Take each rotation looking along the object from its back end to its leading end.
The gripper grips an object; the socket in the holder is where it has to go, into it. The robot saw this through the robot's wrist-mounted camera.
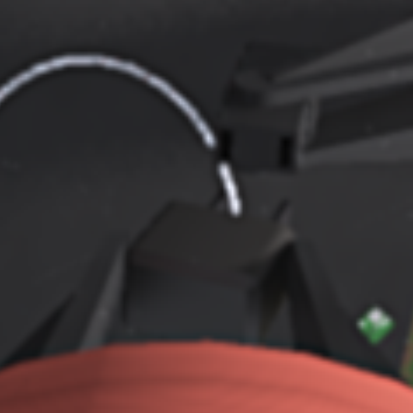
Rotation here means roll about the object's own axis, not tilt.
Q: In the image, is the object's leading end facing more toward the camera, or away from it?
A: Away

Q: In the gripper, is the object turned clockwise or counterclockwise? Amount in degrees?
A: 0°
